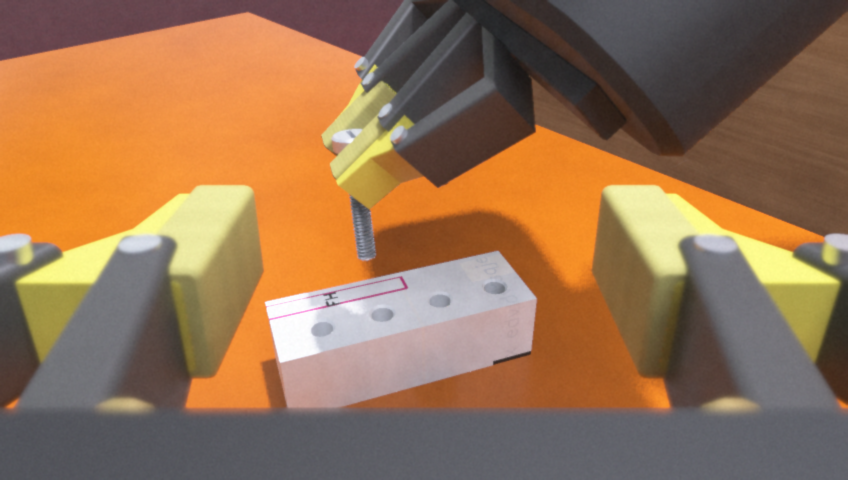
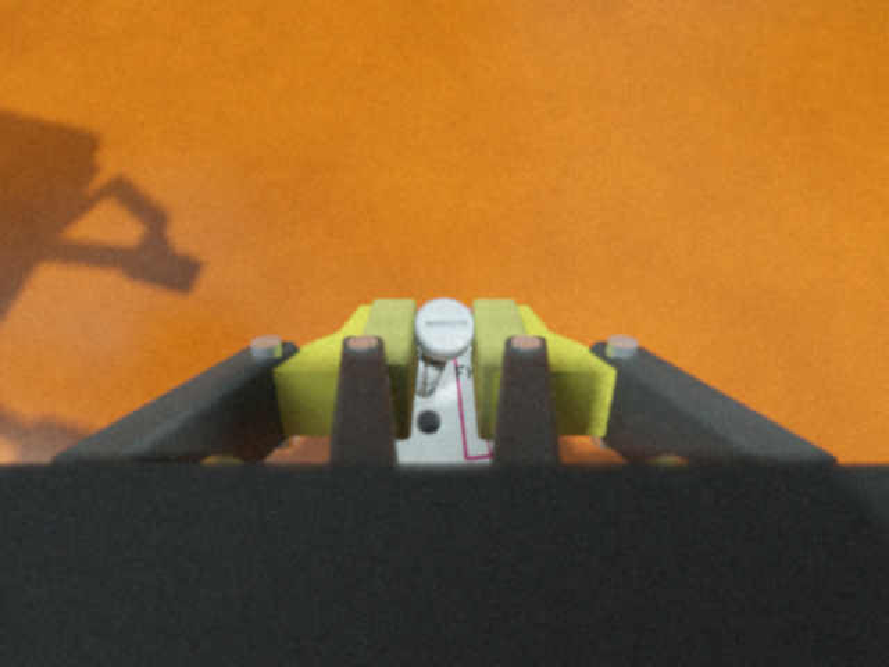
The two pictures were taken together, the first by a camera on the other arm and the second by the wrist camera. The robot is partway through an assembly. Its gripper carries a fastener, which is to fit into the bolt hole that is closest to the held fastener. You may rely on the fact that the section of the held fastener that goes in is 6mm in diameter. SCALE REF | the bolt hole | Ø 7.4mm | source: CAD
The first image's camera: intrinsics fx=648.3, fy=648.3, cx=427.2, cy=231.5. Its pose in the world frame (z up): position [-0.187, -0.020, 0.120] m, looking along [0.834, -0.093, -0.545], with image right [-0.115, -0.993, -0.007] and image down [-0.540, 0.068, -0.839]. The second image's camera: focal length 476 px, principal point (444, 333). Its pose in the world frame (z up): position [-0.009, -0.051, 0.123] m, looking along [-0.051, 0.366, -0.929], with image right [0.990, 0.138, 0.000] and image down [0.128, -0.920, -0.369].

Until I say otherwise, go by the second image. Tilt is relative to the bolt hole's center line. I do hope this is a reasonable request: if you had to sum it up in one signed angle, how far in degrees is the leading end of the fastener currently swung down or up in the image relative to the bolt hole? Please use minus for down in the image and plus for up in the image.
-2°
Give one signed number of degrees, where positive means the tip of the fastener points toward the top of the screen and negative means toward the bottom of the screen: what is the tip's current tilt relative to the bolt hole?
-2
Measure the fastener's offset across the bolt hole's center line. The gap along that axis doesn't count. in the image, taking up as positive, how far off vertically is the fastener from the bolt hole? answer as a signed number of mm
+4.0 mm
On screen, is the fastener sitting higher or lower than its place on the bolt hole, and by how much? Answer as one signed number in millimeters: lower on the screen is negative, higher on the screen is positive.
+4.0 mm
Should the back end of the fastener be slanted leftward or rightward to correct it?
It should be slanted leftward.
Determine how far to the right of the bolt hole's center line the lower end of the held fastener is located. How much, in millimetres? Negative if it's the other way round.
-0.6
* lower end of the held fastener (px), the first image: (366, 256)
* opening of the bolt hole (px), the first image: (382, 313)
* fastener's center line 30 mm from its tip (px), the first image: (355, 166)
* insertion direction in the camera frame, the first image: [0.01, 0.84, 0.54]
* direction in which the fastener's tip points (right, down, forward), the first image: [0.07, 0.90, 0.43]
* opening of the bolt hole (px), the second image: (429, 421)
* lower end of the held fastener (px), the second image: (424, 387)
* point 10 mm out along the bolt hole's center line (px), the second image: (428, 414)
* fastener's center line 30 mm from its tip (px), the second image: (439, 344)
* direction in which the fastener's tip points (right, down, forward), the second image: [-0.14, 0.40, 0.91]
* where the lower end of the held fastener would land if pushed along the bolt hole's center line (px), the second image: (427, 408)
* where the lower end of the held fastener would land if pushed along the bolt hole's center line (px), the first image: (371, 316)
